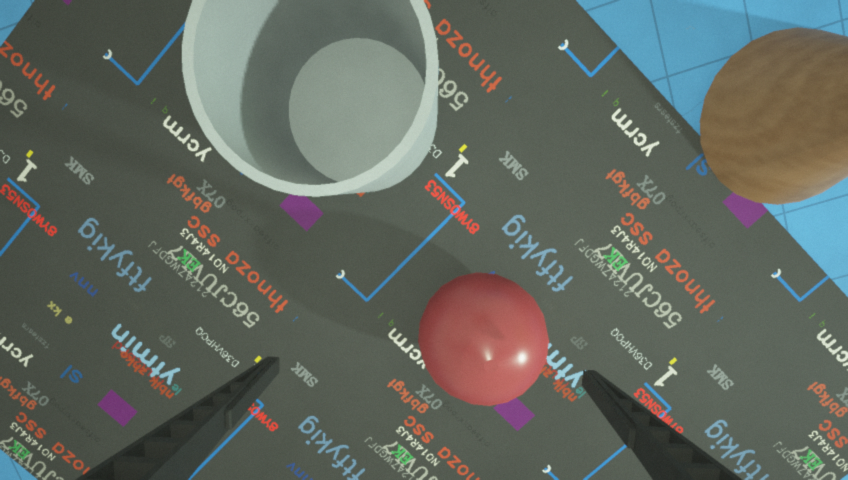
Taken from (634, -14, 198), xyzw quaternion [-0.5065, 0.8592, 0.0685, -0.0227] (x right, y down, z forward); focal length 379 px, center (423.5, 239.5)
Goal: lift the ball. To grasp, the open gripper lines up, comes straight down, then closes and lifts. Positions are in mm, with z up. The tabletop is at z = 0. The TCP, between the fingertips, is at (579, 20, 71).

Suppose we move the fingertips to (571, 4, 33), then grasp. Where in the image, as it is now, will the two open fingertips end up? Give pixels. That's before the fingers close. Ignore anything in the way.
(350, 324) and (588, 334)

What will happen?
It's held firmly, and lifts cleanly.

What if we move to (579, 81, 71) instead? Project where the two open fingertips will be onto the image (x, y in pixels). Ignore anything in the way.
(143, 437) and (430, 451)

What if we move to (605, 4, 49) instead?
(299, 267) and (566, 277)

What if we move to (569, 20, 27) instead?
(328, 337) and (554, 346)

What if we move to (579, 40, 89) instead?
(204, 418) and (544, 434)

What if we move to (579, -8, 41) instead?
(361, 303) and (614, 313)

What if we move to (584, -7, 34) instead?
(356, 290) and (599, 299)

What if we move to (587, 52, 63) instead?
(206, 373) and (484, 385)

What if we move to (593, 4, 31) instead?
(327, 281) and (564, 290)
